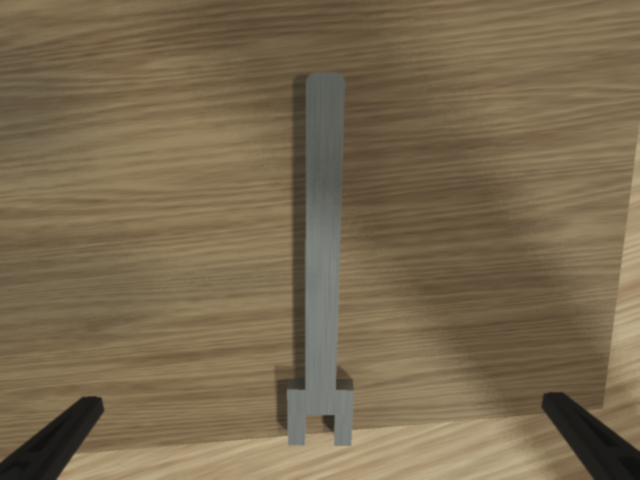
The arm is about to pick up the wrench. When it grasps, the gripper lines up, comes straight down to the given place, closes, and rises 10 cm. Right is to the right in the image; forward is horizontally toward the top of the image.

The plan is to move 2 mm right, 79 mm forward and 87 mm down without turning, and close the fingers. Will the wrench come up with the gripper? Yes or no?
No
